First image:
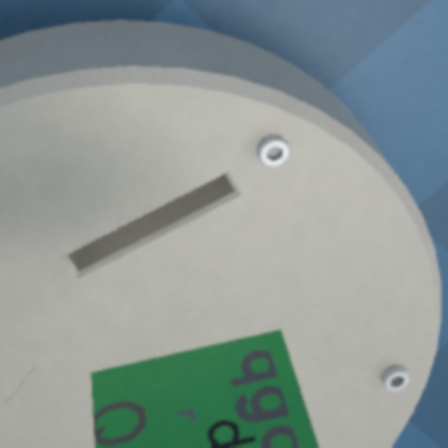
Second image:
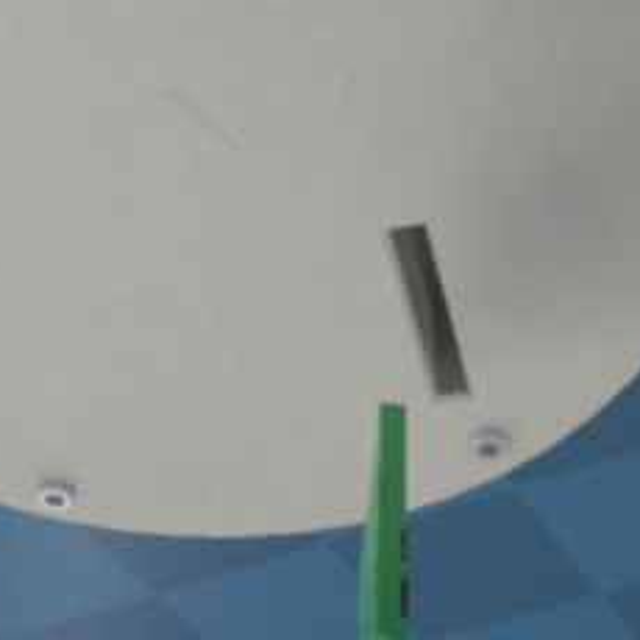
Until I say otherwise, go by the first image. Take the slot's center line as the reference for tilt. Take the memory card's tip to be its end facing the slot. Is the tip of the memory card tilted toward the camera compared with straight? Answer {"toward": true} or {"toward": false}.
{"toward": true}
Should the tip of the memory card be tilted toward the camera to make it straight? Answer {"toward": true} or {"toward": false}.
{"toward": false}
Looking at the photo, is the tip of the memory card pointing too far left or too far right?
It's pointing too far right.
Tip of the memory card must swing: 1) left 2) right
1
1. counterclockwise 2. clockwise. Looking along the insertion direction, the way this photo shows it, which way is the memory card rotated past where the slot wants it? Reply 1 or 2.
2
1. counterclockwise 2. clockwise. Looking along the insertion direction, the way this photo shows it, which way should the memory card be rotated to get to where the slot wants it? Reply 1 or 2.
1
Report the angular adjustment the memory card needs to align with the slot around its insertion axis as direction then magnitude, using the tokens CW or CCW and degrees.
CCW 16
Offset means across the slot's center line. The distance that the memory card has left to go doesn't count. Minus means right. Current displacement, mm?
-0.9 mm
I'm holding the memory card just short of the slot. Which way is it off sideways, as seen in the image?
Right.
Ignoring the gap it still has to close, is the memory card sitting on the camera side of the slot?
No
